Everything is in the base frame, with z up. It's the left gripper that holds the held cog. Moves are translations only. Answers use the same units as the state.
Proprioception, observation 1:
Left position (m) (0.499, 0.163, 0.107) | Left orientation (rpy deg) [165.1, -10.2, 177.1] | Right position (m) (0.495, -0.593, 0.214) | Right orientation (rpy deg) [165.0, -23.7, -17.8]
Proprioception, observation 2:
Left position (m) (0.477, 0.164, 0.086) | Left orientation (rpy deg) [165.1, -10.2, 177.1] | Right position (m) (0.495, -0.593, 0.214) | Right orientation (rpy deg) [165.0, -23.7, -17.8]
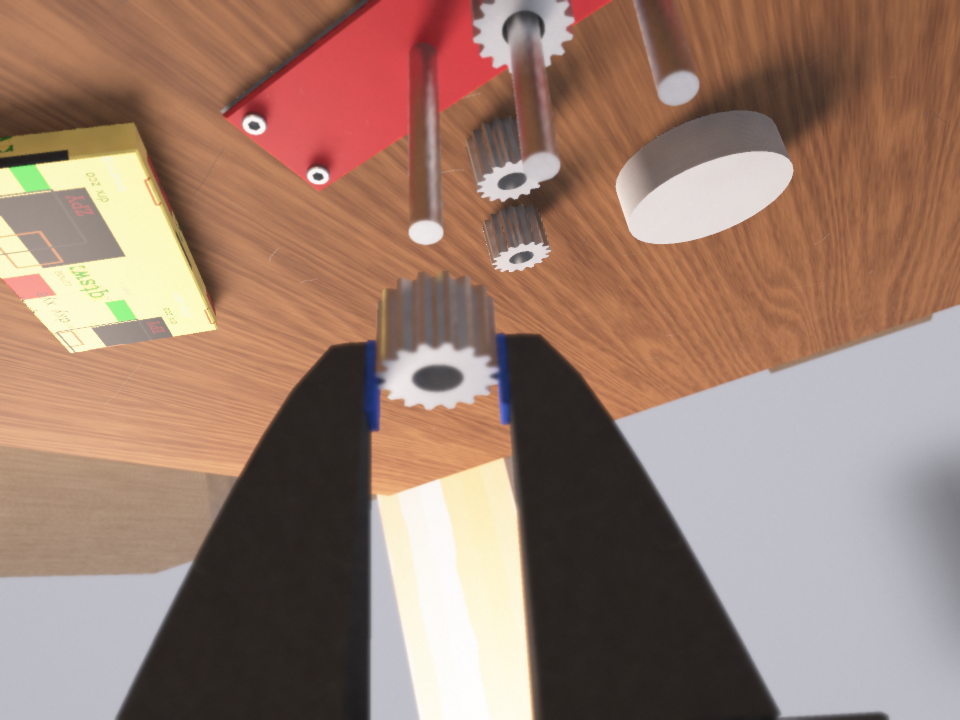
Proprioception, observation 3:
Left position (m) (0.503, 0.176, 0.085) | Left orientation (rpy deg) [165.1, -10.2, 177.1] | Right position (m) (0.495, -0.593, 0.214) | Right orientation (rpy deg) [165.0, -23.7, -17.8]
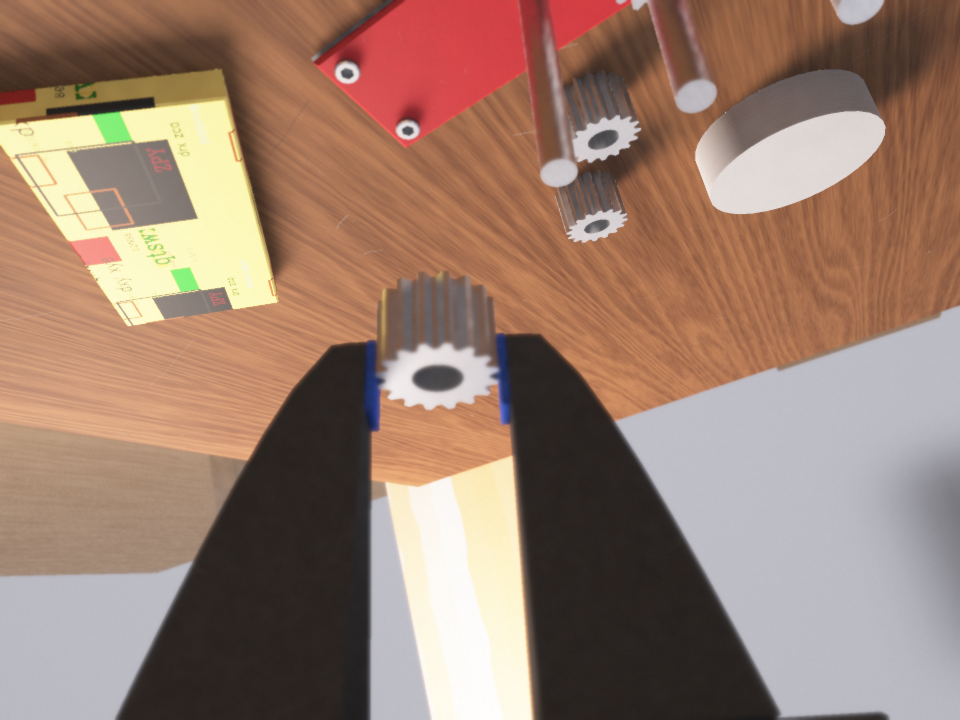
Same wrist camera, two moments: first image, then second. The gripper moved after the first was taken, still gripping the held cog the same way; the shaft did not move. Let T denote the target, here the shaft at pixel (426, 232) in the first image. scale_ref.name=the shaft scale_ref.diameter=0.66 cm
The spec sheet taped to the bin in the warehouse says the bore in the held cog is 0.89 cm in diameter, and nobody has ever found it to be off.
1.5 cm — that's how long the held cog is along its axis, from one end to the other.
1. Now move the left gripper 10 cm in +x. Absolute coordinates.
(0.603, 0.176, 0.085)
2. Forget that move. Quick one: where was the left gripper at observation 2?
(0.477, 0.164, 0.086)
